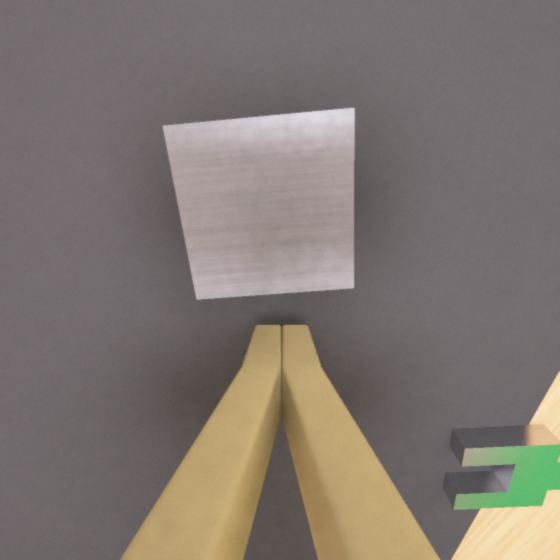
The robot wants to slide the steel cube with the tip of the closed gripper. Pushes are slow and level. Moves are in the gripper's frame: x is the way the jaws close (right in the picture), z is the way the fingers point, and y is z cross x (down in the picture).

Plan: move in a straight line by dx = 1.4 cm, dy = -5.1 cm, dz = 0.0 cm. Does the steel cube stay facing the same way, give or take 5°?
No

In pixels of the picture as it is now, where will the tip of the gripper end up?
(327, 209)

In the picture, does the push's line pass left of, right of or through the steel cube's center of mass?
Right of it
